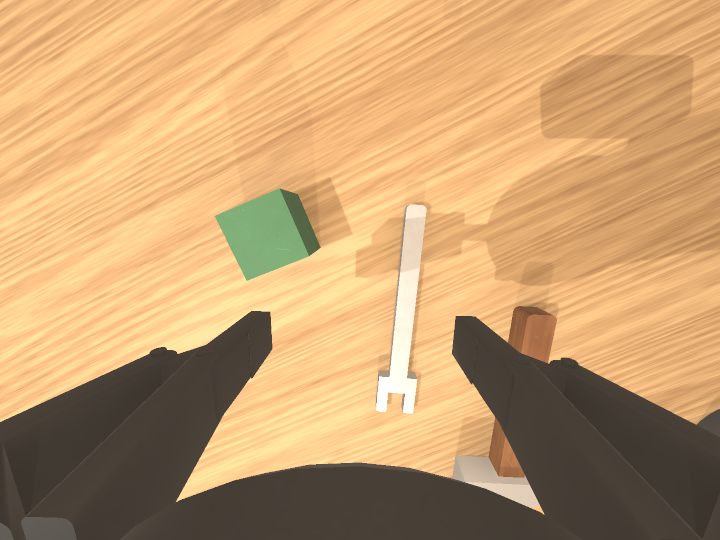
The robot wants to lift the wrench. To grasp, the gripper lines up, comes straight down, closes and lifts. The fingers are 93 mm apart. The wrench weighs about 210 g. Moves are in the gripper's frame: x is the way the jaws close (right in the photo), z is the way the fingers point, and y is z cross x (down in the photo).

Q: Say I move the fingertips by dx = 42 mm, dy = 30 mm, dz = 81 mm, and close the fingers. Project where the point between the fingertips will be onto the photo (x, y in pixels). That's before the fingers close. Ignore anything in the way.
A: (412, 324)

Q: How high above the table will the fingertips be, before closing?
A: 5 mm

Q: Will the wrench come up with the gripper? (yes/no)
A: yes
